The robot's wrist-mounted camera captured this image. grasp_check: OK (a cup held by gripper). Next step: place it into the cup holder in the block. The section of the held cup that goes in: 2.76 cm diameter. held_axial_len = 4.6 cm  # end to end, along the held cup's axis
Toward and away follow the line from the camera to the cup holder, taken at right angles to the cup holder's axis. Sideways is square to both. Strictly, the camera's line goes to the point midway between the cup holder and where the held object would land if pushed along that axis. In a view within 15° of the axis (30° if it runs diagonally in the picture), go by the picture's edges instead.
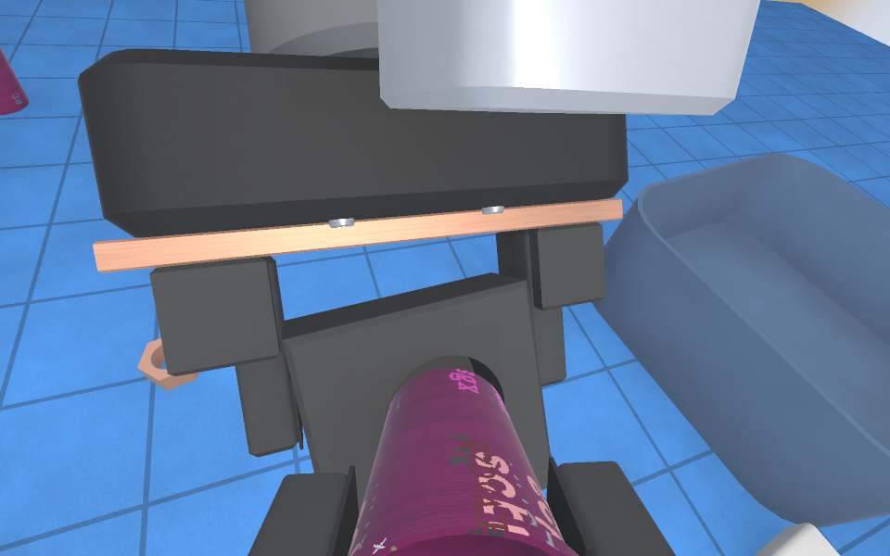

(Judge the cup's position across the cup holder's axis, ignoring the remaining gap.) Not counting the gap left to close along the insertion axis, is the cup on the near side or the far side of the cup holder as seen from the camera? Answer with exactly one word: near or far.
near

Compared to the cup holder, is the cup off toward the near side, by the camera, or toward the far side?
Toward the near side, 2.3 mm.

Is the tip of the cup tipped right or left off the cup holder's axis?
right

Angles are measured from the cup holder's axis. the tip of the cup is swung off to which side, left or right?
right
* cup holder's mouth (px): (447, 417)
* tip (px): (446, 422)
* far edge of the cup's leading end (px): (478, 462)
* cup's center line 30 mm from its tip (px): (454, 533)
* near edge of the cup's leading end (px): (412, 378)
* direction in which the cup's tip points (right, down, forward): [-0.04, -0.26, 0.96]
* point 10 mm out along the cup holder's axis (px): (463, 436)
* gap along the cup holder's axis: 4.8 mm
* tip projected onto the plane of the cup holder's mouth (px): (440, 413)
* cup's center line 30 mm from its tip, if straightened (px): (510, 500)
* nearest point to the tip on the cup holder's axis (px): (455, 426)
